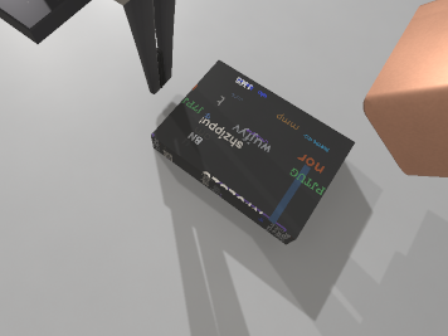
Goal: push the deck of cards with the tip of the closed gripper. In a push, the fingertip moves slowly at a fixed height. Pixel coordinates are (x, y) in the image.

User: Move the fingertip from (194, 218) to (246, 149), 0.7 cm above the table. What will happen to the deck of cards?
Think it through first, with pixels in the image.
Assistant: In the image, it goes mostly up.
The center of mass is at (249, 145).
The push's line passes through the center of mass.
Pushing up, through the center of mass, slides it with almost no turn.
Answer: It slides along with almost no turn.
